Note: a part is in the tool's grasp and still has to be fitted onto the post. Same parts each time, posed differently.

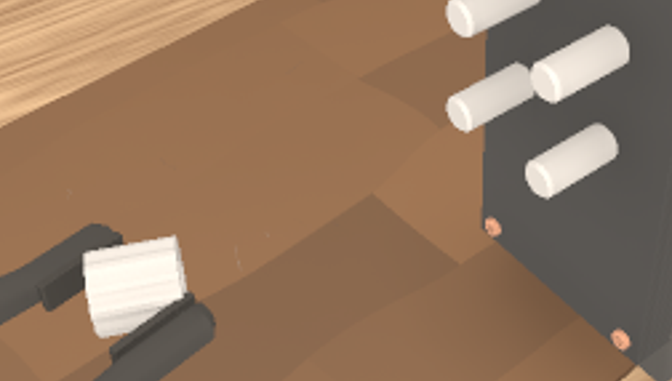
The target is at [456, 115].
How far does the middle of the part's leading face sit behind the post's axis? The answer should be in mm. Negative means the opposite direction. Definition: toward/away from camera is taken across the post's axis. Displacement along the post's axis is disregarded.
3
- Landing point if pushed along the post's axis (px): [456, 129]
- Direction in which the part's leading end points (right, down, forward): [0.96, -0.16, 0.21]

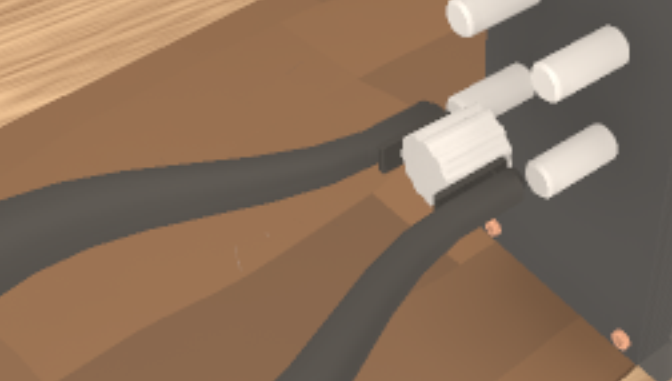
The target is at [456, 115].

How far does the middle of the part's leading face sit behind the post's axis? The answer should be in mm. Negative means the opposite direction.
-11
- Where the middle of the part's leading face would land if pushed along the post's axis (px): [494, 135]
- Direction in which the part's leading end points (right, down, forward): [0.78, -0.40, 0.49]

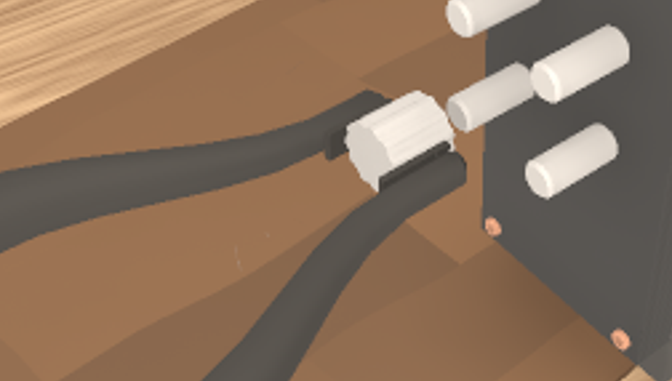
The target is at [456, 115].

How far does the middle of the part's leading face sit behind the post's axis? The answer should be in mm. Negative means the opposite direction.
1
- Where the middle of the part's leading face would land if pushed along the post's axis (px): [452, 112]
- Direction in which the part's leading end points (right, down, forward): [0.72, -0.42, 0.56]

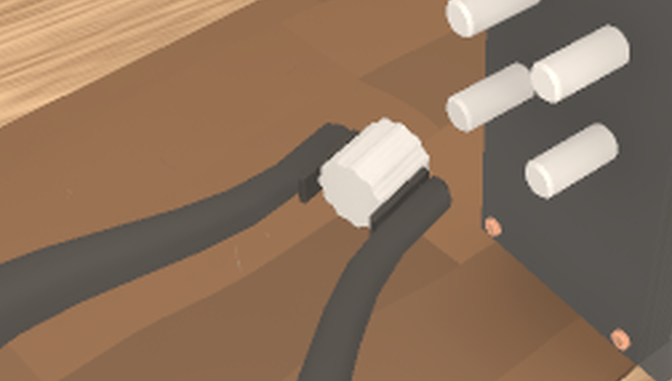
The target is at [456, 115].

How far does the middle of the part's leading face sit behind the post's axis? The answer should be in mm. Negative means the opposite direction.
1
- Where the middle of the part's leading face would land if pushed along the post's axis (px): [457, 120]
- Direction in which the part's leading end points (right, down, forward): [0.55, -0.54, 0.64]

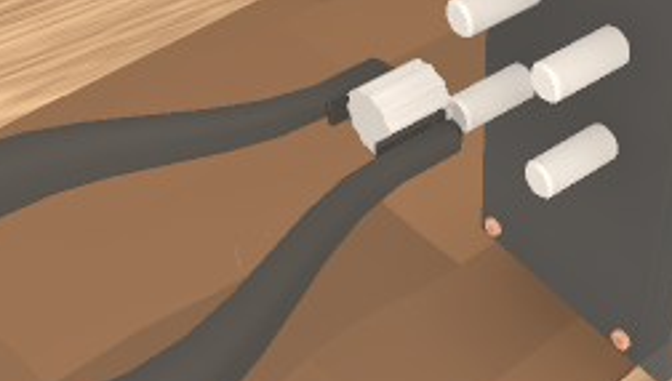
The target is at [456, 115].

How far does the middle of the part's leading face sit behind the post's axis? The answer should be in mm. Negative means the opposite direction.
6
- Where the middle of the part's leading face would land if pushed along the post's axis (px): [430, 92]
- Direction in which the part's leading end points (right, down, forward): [0.76, -0.42, 0.50]

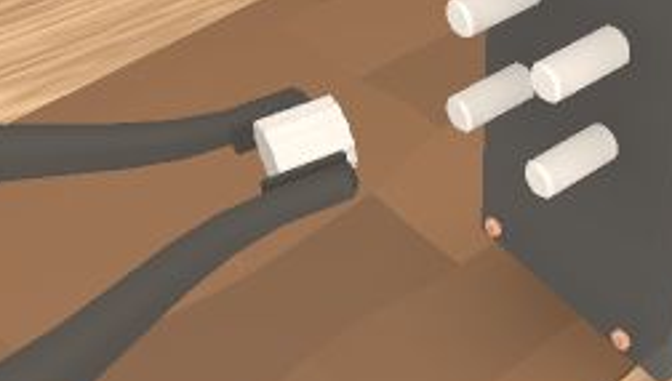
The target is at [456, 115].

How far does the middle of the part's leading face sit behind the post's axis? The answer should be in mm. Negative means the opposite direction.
6
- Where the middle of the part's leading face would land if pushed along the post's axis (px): [427, 87]
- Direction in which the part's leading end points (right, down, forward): [0.87, -0.34, 0.35]

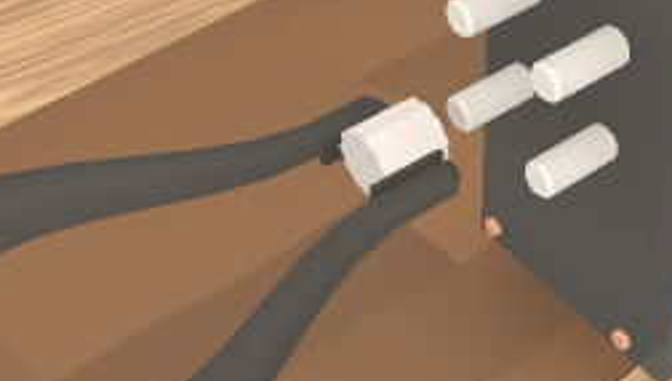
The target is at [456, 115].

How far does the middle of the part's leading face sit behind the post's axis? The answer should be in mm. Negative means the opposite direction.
0
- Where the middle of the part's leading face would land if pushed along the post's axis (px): [456, 115]
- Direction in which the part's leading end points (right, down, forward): [0.76, -0.42, 0.50]

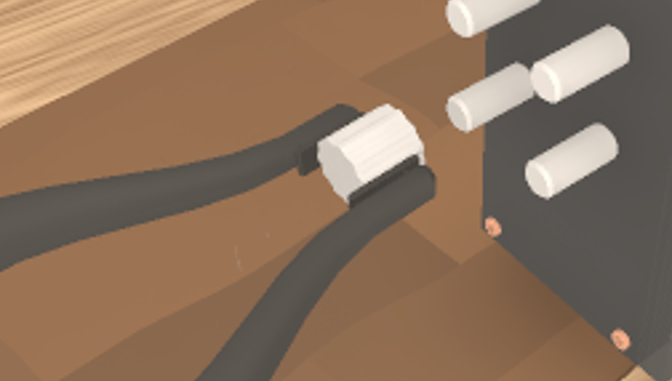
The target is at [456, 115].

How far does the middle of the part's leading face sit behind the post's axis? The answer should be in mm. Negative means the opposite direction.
7
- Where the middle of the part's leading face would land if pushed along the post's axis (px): [441, 116]
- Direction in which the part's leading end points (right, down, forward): [0.73, -0.46, 0.51]
